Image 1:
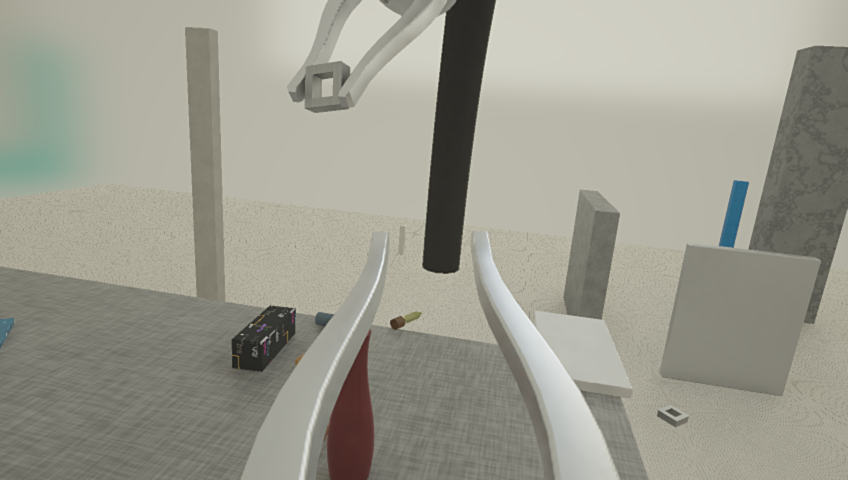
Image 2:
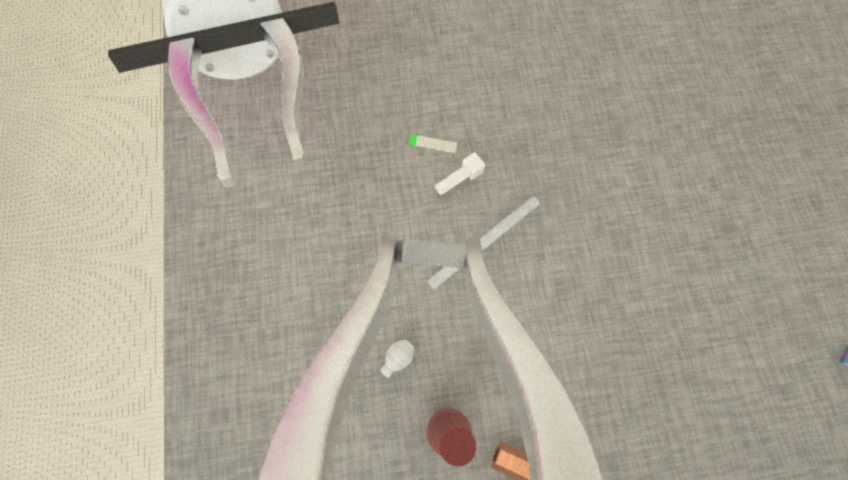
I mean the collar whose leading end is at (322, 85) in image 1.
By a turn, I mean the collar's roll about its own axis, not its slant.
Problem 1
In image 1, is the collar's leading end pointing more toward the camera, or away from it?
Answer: toward
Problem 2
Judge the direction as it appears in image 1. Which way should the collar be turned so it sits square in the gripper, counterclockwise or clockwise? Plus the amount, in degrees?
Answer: 9° clockwise
